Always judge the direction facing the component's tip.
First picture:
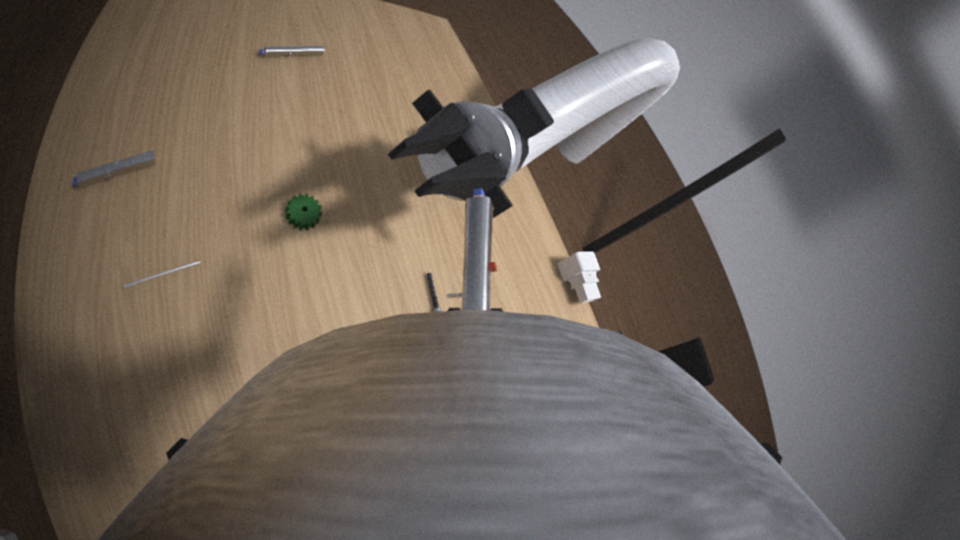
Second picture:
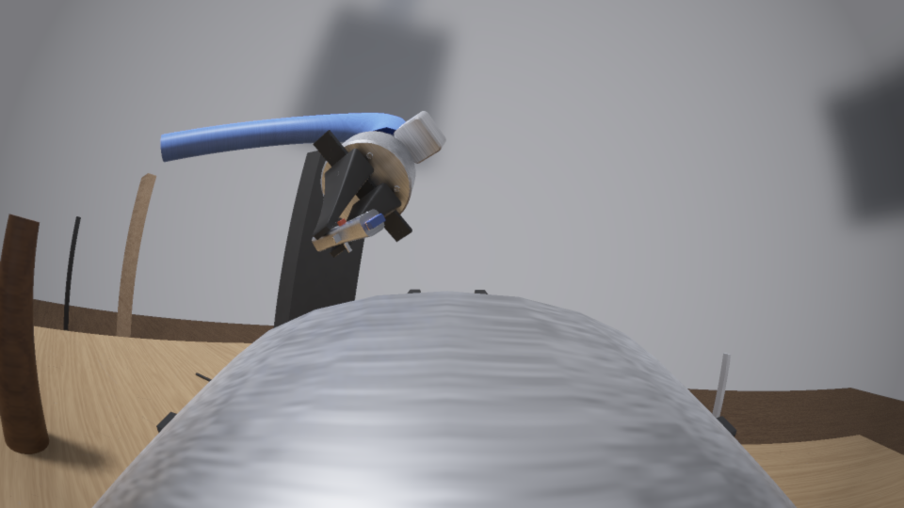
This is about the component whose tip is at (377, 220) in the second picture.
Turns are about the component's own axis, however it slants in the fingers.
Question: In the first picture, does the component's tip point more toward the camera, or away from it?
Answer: Away

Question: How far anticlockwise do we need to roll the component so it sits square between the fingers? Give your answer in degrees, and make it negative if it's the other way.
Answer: 14
